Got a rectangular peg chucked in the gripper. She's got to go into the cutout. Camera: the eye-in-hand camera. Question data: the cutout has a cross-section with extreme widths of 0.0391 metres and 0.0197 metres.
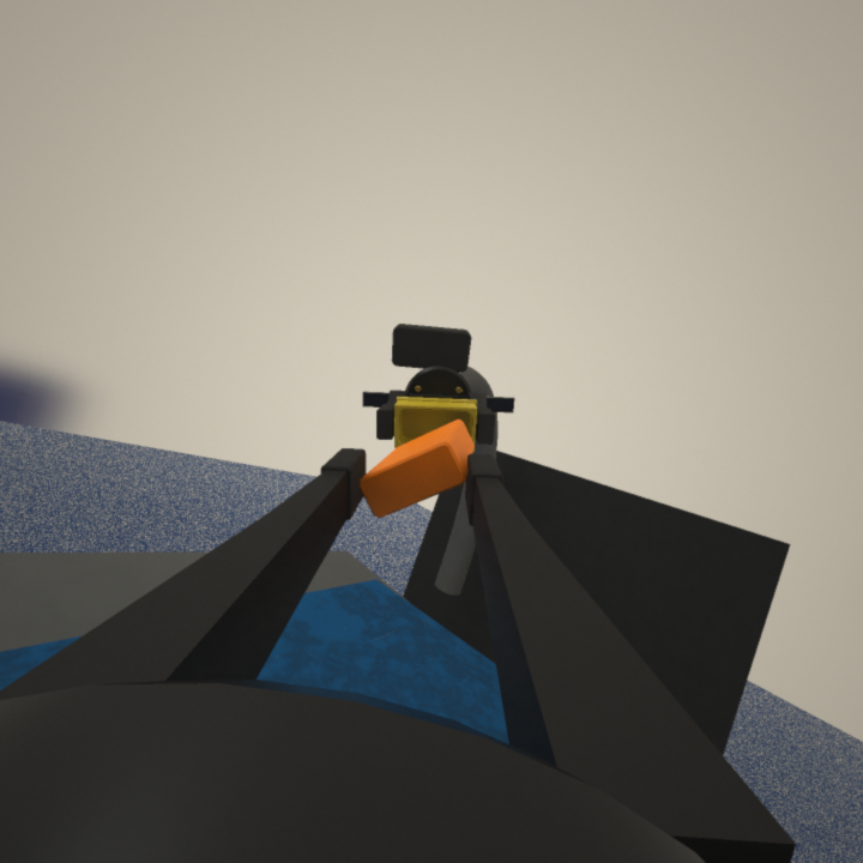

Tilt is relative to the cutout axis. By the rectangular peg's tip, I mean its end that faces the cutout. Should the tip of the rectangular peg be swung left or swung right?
It should be swung left.

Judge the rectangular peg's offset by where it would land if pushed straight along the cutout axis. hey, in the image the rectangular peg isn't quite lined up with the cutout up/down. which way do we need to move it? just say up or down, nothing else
up

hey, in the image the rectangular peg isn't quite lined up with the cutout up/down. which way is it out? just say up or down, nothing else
down

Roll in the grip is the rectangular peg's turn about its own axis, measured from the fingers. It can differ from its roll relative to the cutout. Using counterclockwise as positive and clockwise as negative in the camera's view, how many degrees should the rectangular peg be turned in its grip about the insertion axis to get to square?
-28°

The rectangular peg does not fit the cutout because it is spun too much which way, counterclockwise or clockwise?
counterclockwise

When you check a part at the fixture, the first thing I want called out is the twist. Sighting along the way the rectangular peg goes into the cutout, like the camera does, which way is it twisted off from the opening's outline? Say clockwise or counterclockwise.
counterclockwise
